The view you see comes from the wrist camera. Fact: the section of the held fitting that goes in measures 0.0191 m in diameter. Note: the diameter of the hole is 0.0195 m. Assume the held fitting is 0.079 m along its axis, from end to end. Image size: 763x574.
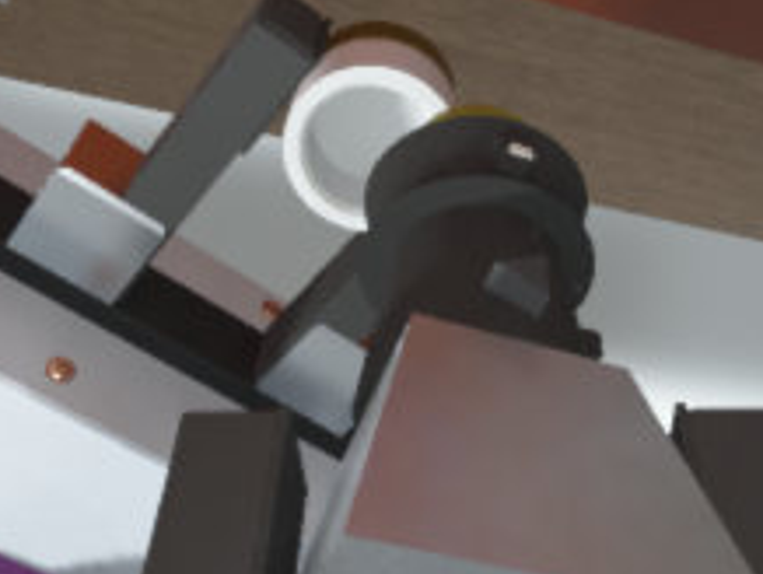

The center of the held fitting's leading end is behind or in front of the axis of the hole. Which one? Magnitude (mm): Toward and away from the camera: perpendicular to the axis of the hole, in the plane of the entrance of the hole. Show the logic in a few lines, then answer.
Tip at (475, 157), hole at (371, 152)
Gap along the axis ≈ 3.6 mm
Pushed straight in, it lands at (474, 147)
Its miss has a component of 6.5 px toward the viewer
Scale that way ≈ 6.39 px/mm
Offset = 6.5 / 6.39 = 1.0 mm
Final answer: 1.0 mm in front
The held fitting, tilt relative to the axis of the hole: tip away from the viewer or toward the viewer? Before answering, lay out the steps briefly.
If it were straight, the held fitting would be seen about 23° from end-on
It's seen about 37° from end-on
Its back end leans 37 - 23 = 14° away from the viewer, so its tip points toward the viewer
Final answer: Toward
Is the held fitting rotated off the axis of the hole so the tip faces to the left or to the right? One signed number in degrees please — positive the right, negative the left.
1
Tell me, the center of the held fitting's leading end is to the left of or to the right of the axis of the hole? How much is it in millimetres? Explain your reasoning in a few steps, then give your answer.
Tip at (475, 157), hole at (371, 152)
Gap along the axis ≈ 3.6 mm
Pushed straight in, it lands at (474, 147)
Its miss has a component of 102.0 px to the right
Scale that way ≈ 6.85 px/mm
Offset = 102.0 / 6.85 = 14.9 mm
Final answer: 14.9 mm right
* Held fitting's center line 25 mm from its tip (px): (475, 277)
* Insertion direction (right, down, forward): [-0.01, -0.51, 0.86]
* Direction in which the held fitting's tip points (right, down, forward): [0.02, -0.70, 0.71]
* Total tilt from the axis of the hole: 14°
